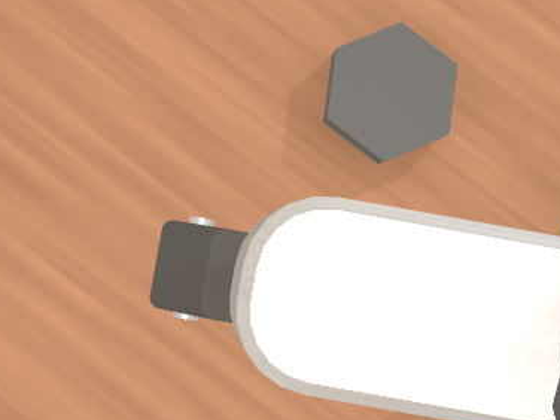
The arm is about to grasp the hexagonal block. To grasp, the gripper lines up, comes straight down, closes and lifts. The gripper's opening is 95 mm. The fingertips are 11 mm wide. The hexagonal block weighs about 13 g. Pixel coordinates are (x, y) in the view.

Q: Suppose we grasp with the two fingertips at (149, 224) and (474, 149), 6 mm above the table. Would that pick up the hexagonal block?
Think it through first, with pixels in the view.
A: Way in: clear.
The fingers overlap it by 8 mm from their tips.
They only catch its edge, so the first finger pushes it aside.
Answer: No
